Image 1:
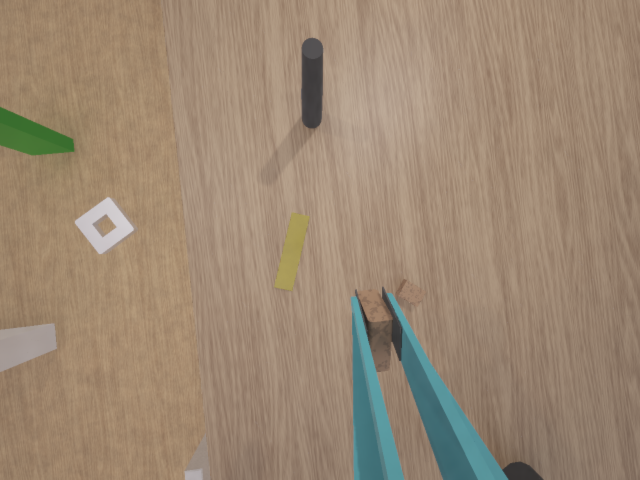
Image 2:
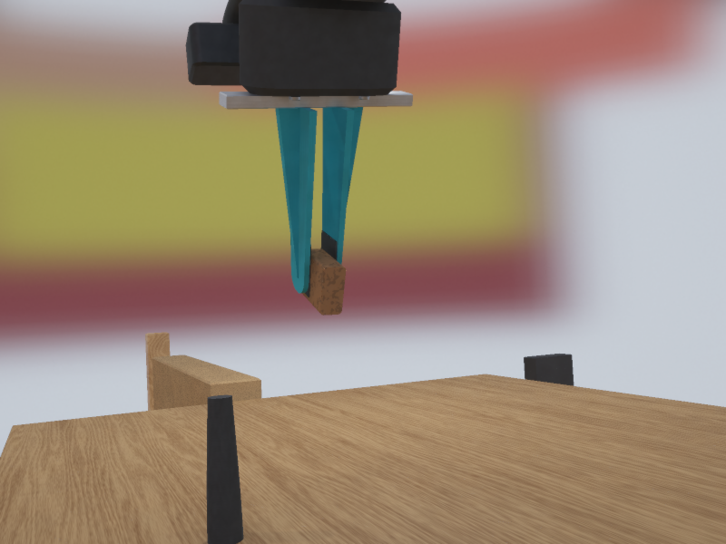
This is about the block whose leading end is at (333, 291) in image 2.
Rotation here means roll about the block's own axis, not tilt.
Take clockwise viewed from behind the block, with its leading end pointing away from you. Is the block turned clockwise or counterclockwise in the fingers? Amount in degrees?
Counterclockwise, 4.5°

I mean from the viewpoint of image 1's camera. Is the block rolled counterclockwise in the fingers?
Yes

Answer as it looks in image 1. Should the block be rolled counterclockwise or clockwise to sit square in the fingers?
Clockwise
